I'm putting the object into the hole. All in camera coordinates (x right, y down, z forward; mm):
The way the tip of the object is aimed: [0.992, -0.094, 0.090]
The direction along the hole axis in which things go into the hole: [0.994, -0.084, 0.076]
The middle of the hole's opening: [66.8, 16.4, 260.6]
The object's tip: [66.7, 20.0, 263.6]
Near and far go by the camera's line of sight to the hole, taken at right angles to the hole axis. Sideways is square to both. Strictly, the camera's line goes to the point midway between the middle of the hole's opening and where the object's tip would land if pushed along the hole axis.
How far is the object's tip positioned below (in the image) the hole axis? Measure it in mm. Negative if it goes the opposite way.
3.3

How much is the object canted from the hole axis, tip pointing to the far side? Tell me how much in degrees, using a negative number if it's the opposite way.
1

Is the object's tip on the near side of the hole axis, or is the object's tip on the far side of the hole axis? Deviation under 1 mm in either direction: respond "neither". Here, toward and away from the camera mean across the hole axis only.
Far side

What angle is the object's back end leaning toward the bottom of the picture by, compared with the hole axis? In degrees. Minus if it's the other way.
1
